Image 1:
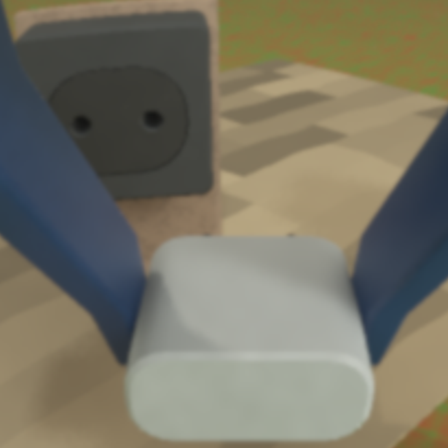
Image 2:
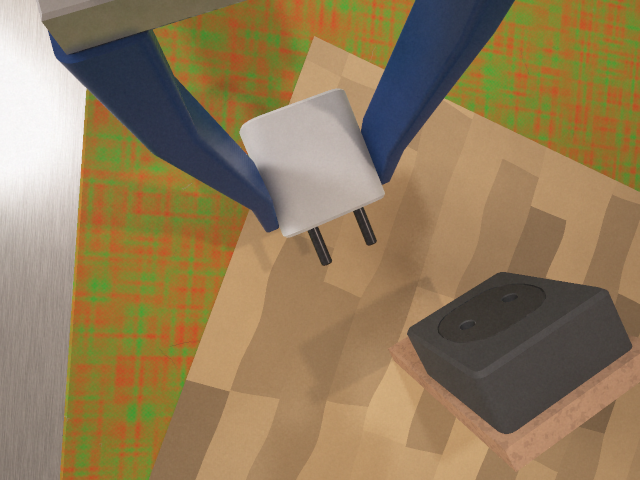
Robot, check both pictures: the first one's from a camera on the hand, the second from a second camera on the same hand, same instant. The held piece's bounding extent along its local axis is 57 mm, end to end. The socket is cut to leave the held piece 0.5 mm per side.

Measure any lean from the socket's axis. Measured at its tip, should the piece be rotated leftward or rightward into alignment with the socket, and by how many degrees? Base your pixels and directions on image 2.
Rightward, 5°
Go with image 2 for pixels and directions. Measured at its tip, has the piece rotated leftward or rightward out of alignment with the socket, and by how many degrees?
Leftward, 5°
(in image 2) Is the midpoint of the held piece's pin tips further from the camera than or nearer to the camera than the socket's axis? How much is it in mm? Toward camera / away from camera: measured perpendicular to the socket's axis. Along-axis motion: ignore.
6.5 mm further
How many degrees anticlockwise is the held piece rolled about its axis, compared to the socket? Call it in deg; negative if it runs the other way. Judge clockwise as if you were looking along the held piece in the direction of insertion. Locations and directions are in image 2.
0
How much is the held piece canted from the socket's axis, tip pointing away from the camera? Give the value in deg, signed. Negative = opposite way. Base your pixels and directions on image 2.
-1
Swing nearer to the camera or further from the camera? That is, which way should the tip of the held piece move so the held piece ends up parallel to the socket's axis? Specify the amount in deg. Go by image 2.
1 degree further
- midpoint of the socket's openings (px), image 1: x=116, y=122
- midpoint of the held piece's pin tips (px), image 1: x=248, y=241
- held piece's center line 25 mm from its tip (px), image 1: x=248, y=298
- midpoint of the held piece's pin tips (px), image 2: x=350, y=254
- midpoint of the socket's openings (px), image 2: x=488, y=310
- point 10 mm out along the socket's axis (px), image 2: x=476, y=286
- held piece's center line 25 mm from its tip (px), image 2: x=324, y=192
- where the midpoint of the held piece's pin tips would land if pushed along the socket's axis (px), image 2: x=396, y=341
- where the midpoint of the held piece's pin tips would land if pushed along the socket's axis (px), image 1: x=235, y=176
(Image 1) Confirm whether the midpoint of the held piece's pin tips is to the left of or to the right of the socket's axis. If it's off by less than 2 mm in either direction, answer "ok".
right
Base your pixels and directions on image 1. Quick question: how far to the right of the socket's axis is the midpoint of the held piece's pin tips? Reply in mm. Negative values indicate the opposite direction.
31.8
